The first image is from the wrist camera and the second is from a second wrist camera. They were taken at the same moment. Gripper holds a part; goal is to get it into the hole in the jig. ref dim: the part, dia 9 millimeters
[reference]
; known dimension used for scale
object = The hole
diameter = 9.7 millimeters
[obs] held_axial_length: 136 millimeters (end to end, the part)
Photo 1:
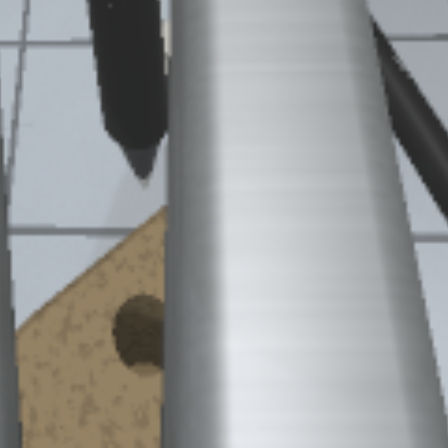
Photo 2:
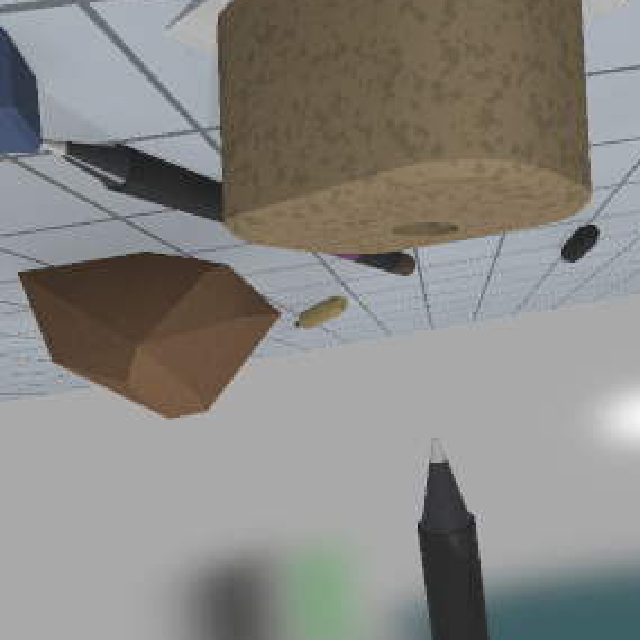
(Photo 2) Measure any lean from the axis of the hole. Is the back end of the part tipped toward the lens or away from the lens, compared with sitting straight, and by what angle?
Away from the lens, 7°
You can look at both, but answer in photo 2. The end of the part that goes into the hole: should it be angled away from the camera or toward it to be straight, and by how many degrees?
Away from the camera, 7°
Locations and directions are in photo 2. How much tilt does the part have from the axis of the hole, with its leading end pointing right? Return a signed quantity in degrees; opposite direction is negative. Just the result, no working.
-4
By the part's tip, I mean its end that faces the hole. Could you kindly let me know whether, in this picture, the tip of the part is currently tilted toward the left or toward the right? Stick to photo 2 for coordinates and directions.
The tip is tilted toward the left.
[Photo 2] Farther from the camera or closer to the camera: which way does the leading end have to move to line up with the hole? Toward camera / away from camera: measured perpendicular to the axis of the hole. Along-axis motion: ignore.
closer
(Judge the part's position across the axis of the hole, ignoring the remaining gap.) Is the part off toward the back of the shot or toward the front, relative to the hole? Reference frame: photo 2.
Toward the back
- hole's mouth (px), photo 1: [145, 333]
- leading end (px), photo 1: [144, 185]
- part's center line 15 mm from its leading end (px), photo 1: [135, 106]
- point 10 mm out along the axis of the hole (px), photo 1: [145, 300]
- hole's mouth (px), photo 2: [425, 229]
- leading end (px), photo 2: [435, 438]
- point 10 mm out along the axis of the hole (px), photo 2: [428, 298]
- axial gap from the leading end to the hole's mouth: 30.9 mm
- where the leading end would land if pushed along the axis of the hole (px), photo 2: [426, 235]
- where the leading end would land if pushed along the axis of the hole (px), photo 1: [145, 298]
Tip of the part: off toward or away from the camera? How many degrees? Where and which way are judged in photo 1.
Toward, 7°
